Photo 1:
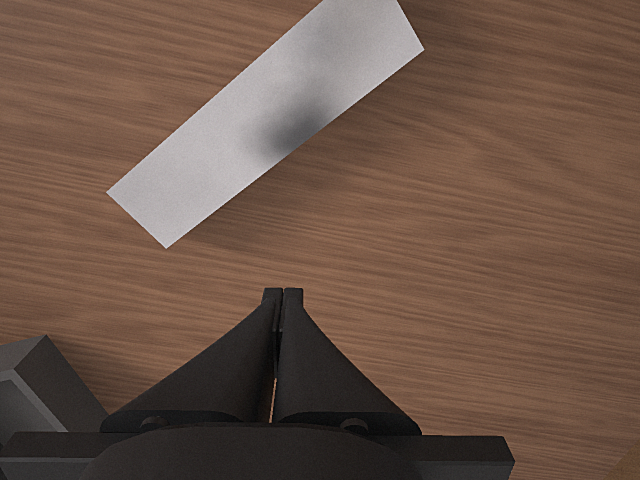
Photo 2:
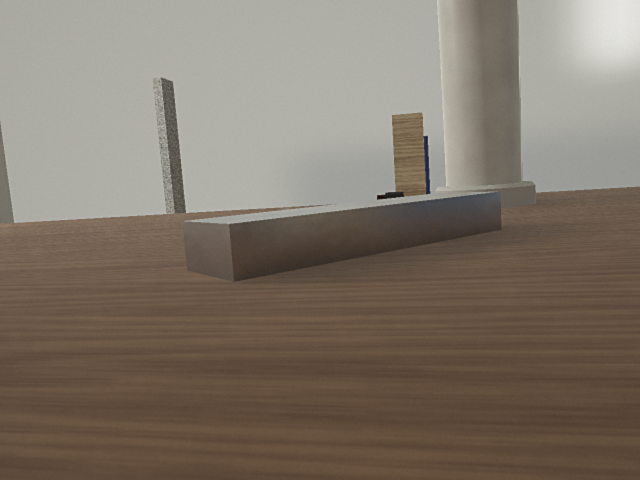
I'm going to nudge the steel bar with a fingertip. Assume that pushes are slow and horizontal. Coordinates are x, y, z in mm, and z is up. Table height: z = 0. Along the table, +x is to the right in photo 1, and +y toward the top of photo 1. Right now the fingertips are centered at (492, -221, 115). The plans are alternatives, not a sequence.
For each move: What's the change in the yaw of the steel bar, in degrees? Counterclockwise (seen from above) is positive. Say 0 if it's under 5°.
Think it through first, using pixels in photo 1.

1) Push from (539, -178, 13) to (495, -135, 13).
Center of mass: (255, 122)
Path: (387, 122) to (300, 27)
Looking along the push, its line passes 48 mm right of the center of mass.
Pushing on the right turns it counterclockwise.
Answer: 30

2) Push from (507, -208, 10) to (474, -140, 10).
Center of mass: (255, 122)
Path: (325, 176) to (256, 38)
Looking along the push, its line passes 20 mm right of the center of mass.
Pushing on the right turns it counterclockwise.
Answer: 39
